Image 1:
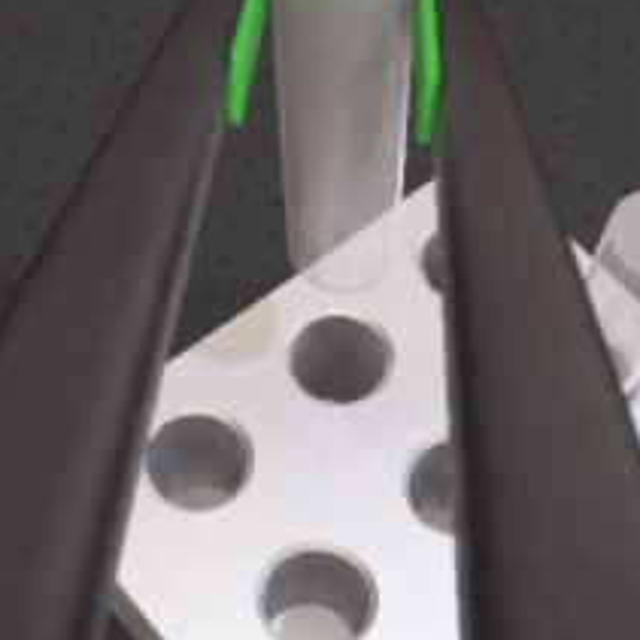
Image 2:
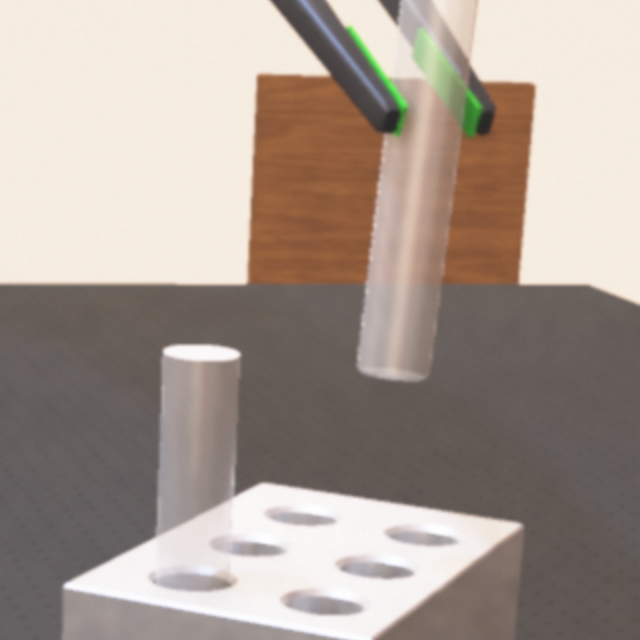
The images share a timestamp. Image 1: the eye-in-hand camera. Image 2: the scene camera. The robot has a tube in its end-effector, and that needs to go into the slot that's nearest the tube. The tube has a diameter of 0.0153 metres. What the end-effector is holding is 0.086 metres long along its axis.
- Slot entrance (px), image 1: (338,355)
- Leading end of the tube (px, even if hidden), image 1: (343,247)
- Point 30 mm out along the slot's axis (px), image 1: (350,271)
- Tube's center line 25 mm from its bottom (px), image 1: (342,146)
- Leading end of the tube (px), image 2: (392,374)
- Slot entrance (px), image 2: (377,566)
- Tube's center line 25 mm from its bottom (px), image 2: (407,255)
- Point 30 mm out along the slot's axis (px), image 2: (387,430)
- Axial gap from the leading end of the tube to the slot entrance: 41.6 mm
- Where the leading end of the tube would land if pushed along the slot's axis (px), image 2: (379,562)
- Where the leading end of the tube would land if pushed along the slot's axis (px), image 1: (327,368)
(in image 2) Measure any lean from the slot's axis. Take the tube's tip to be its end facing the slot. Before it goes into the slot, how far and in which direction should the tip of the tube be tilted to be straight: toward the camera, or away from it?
2° away from the camera
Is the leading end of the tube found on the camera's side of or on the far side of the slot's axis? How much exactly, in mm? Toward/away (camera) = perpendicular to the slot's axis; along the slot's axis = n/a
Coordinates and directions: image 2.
3.1 mm to the far side
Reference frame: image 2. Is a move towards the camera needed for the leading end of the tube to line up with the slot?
Yes
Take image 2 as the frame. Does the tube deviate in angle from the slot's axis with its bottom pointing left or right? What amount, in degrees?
3 deg left
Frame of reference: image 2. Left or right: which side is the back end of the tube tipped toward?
Right
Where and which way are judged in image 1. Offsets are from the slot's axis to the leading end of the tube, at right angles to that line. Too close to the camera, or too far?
Too close.
